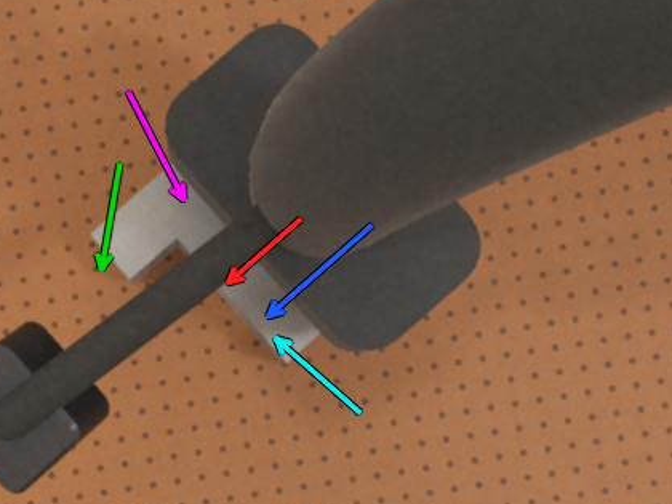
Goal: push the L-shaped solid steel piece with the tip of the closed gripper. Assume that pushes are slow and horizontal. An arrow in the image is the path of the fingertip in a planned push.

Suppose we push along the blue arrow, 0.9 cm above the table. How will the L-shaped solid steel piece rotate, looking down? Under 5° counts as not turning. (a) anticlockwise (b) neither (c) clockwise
c
